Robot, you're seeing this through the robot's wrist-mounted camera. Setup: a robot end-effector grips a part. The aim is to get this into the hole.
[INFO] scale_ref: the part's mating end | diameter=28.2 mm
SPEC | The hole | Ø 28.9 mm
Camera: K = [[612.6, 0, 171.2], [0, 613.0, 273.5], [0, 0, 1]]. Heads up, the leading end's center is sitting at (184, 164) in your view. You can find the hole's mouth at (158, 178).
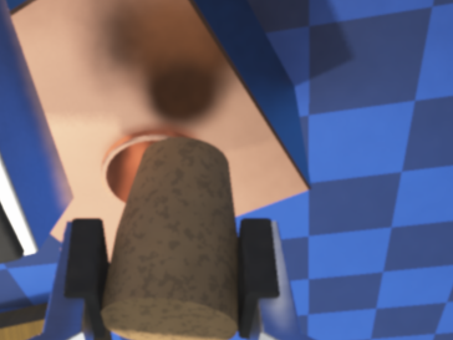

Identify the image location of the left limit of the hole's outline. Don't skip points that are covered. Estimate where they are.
(105, 178)

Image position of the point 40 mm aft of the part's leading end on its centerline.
(169, 317)

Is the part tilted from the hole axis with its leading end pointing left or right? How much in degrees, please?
Right, 5°

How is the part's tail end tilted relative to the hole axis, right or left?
Left

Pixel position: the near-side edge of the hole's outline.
(157, 140)

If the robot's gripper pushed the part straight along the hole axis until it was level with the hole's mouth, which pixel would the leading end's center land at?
(184, 134)

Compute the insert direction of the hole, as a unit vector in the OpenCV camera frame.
[0.00, -0.83, 0.55]

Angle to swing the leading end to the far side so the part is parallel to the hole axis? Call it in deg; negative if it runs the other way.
9

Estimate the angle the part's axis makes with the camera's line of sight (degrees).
55°

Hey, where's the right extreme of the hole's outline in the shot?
(210, 178)

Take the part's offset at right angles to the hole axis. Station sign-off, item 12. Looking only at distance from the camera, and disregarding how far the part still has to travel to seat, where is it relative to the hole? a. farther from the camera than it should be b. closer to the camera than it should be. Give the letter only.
b

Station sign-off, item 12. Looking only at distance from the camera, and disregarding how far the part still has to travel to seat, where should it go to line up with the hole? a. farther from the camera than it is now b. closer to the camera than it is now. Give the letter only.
a
